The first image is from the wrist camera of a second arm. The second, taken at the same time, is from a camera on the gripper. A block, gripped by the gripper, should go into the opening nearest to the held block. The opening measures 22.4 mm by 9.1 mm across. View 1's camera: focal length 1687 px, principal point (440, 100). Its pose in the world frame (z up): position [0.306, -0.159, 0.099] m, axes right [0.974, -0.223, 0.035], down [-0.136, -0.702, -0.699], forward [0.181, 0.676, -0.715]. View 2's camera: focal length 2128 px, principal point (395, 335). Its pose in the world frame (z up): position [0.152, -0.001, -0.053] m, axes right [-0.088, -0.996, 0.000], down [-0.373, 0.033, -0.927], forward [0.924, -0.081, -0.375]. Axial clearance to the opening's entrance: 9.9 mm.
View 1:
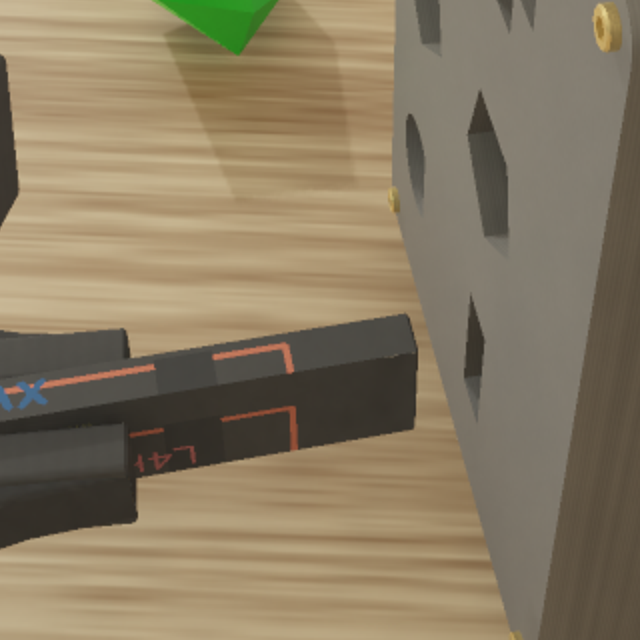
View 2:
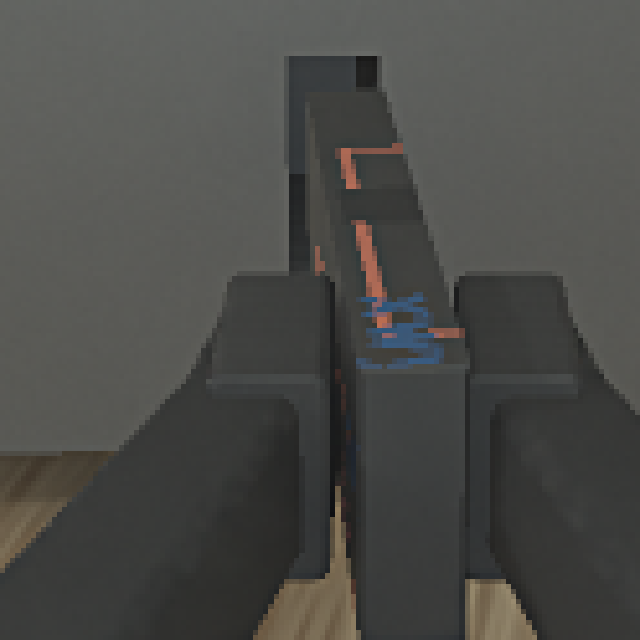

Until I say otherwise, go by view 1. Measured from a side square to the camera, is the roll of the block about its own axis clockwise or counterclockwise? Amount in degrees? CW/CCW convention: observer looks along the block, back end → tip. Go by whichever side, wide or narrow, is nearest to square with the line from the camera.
Counterclockwise, 34.4°
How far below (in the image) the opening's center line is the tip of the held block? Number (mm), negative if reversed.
0.3
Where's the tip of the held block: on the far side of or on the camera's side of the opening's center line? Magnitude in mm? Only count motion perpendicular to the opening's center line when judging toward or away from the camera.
Camera's side, 0.5 mm
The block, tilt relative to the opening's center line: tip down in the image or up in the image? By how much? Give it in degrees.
0.0°
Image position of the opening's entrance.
(473, 359)
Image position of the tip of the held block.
(412, 372)
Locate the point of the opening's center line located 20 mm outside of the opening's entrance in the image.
(346, 381)
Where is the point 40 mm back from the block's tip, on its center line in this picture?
(149, 416)
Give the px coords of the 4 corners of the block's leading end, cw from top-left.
(409, 316), (418, 350), (415, 425), (406, 392)
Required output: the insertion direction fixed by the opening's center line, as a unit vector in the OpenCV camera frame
[0.97, -0.14, 0.18]
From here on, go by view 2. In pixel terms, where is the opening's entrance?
(333, 166)
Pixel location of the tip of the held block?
(345, 194)
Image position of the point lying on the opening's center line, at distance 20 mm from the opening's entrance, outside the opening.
(347, 232)
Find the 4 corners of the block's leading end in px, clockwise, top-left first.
(310, 94), (379, 93), (379, 290), (313, 293)
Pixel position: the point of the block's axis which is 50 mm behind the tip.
(392, 408)
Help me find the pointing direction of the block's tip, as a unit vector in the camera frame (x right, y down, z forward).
[-0.09, -0.37, 0.92]
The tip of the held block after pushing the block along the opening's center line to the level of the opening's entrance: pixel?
(339, 163)
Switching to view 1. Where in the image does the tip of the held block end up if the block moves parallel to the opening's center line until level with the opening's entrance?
(474, 361)
